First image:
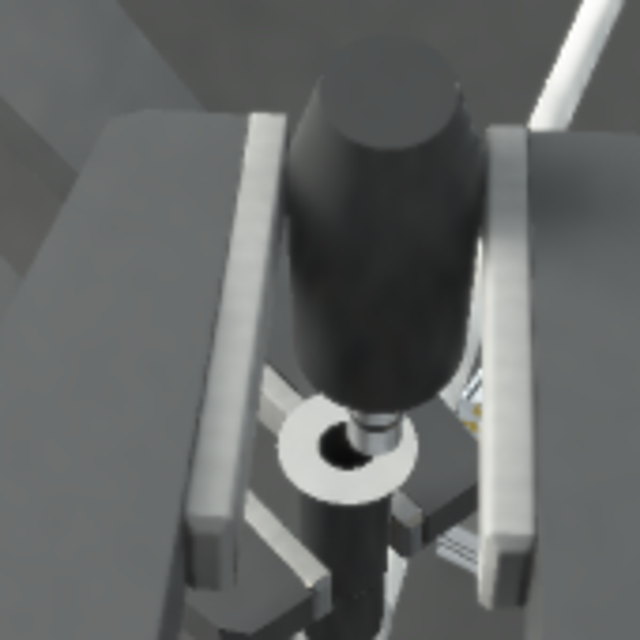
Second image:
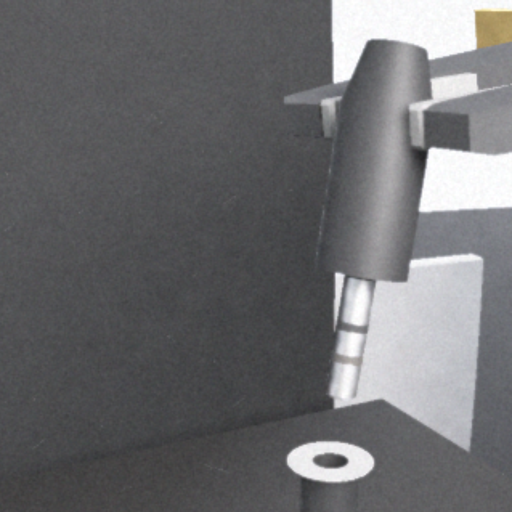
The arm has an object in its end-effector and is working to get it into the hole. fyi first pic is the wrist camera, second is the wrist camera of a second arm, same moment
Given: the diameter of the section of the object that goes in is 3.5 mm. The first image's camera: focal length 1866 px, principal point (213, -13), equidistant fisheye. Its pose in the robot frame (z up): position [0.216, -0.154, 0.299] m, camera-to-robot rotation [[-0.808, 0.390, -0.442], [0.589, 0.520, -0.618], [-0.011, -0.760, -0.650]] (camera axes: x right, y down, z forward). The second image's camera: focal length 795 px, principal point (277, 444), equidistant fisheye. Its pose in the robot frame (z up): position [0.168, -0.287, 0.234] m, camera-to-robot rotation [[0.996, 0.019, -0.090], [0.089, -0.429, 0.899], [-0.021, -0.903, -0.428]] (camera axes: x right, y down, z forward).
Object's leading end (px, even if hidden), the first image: (375, 435)
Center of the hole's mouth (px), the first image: (347, 446)
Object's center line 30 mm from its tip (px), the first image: (385, 190)
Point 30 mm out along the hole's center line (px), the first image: (357, 141)
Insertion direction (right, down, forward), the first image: [0.04, 0.75, 0.66]
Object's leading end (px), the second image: (339, 398)
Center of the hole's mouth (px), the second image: (330, 460)
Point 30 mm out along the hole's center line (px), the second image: (339, 183)
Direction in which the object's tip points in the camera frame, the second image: [-0.14, 0.94, 0.32]
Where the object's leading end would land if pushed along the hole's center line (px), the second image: (337, 446)
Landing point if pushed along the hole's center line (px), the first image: (372, 486)
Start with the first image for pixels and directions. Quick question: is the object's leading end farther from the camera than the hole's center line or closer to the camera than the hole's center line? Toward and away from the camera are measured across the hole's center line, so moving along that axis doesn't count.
Closer
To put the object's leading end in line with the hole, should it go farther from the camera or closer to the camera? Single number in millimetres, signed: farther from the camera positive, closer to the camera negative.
3.2
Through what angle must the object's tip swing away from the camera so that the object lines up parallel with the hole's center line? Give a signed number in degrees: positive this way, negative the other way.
-10.6
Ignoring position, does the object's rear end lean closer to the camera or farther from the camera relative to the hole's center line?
Closer
